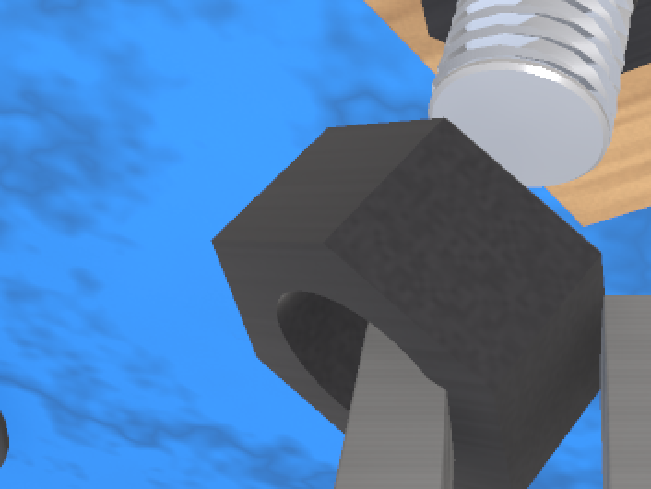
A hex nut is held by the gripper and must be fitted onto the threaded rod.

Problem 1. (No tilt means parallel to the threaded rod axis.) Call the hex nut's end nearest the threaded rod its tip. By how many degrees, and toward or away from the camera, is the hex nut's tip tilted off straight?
4.7 degrees, toward the camera.
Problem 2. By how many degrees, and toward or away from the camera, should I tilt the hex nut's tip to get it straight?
4.7 degrees, away from the camera.
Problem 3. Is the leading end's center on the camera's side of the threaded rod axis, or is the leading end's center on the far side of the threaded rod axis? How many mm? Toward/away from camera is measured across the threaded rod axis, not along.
2.2 mm to the far side
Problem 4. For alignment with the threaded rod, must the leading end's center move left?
no
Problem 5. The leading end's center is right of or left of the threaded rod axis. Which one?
left
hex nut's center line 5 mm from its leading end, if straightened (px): [460, 289]
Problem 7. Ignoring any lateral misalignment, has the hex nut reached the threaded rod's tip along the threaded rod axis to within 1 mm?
no
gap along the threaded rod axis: 14.3 mm
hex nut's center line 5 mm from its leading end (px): [440, 283]
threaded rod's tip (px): [517, 131]
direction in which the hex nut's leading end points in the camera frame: [0.56, -0.62, 0.55]
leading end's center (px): [470, 248]
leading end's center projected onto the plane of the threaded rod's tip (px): [497, 140]
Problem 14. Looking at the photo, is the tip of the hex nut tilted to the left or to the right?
To the right.
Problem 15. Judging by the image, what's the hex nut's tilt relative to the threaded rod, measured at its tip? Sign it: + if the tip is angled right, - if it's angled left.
24.3°
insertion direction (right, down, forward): [0.16, -0.73, 0.66]
